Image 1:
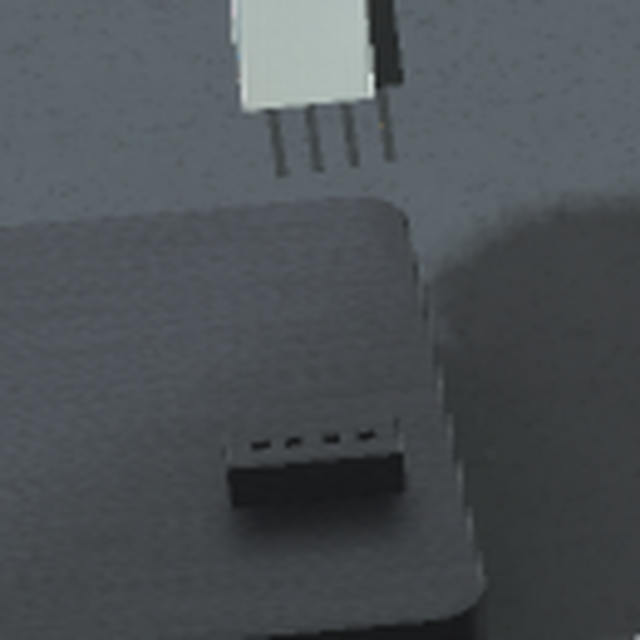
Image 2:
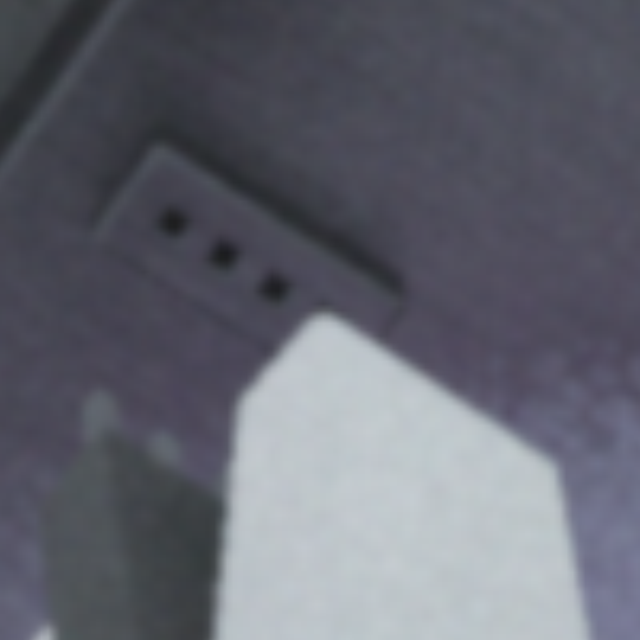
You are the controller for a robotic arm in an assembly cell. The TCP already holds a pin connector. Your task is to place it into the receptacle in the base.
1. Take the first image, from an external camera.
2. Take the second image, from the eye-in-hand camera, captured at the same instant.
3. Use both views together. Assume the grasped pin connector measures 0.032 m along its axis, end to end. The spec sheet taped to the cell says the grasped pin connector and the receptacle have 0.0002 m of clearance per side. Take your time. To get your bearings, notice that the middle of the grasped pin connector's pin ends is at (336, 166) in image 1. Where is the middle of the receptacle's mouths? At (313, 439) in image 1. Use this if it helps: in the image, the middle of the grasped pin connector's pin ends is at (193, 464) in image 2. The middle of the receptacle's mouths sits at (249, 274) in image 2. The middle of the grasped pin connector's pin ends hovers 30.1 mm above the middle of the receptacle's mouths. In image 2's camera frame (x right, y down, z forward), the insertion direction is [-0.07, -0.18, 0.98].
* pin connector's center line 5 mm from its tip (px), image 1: (329, 121)
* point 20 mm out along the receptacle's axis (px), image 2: (259, 419)
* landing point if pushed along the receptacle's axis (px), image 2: (192, 237)
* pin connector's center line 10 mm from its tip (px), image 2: (217, 562)
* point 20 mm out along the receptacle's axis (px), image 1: (301, 262)
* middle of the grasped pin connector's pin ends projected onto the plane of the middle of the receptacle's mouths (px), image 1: (353, 435)

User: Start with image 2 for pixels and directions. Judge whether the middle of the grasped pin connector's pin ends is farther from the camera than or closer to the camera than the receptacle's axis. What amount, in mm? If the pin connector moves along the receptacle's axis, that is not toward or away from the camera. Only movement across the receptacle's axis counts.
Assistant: closer, 2 mm

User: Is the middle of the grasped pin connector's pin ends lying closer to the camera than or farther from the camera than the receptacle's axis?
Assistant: closer

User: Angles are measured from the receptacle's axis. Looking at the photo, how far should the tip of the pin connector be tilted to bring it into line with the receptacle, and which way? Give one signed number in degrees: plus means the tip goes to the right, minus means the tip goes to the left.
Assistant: 5.6°

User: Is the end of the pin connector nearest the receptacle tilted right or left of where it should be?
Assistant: left
